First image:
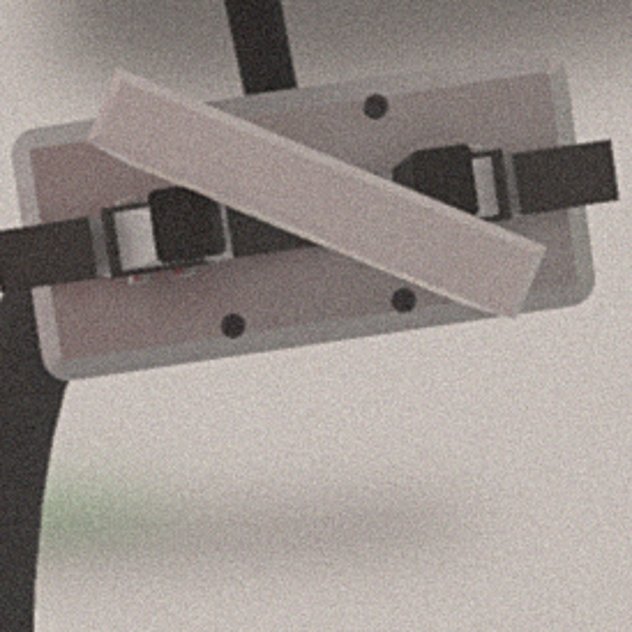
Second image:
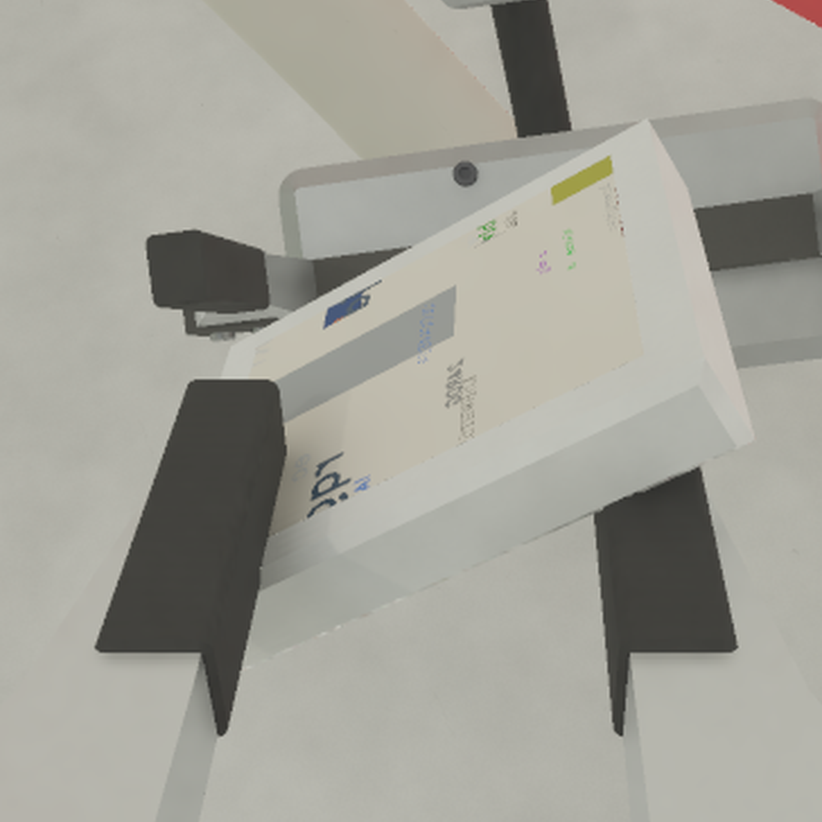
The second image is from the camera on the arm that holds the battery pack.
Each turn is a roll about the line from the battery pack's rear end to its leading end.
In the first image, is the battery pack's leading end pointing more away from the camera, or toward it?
Toward
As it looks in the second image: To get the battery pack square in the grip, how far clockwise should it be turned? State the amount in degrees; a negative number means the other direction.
31
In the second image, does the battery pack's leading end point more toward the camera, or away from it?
Away
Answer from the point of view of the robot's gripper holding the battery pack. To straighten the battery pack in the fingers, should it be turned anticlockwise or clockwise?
Clockwise
